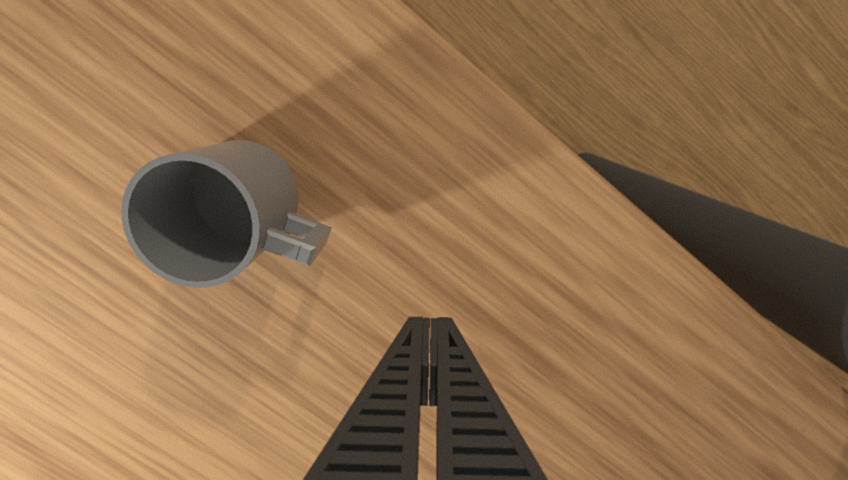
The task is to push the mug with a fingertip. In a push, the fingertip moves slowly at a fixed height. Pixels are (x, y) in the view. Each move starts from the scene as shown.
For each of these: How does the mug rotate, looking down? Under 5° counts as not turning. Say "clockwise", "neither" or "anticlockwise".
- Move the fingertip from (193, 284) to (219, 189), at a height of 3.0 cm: clockwise
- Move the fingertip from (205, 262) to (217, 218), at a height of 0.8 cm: clockwise
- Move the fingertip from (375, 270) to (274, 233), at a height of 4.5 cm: neither
